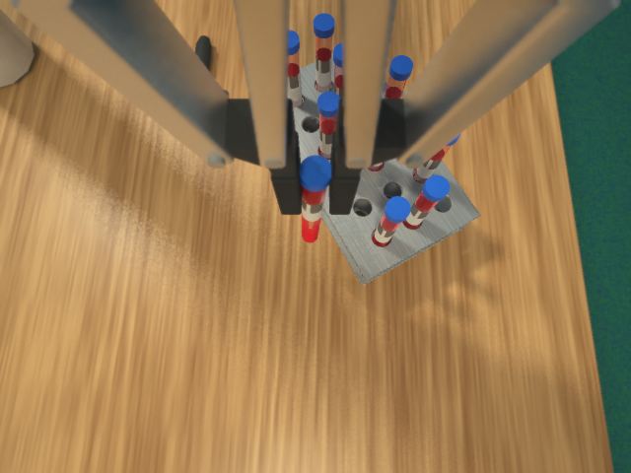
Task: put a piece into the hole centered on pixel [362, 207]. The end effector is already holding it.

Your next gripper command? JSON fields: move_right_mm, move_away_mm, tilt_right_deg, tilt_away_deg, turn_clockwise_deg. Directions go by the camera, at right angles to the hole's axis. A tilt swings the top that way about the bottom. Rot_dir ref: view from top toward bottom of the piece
{"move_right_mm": 28.9, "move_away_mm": 23.1, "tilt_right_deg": -3, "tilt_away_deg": 1, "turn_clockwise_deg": 0}
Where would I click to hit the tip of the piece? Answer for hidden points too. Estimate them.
(309, 235)
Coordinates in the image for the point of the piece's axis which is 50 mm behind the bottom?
(312, 209)
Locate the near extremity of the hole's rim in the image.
(361, 215)
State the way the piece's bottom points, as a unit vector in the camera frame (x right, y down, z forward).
[-0.04, 0.23, 0.97]
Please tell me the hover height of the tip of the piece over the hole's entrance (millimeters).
5.9 mm
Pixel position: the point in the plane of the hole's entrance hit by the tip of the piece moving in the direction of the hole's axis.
(310, 237)
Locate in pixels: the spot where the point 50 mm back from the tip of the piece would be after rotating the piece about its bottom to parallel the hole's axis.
(306, 206)
